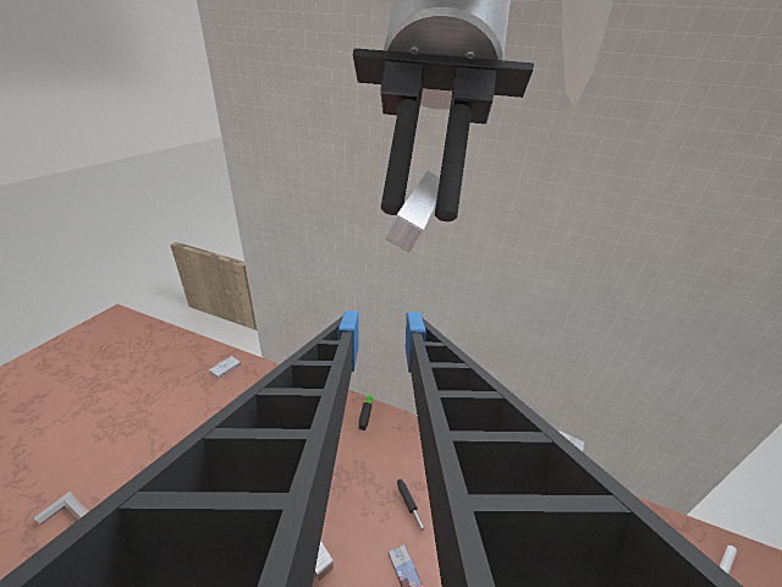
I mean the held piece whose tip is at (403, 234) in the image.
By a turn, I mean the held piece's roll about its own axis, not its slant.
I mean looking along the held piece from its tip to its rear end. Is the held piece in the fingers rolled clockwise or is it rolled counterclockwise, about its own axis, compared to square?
clockwise
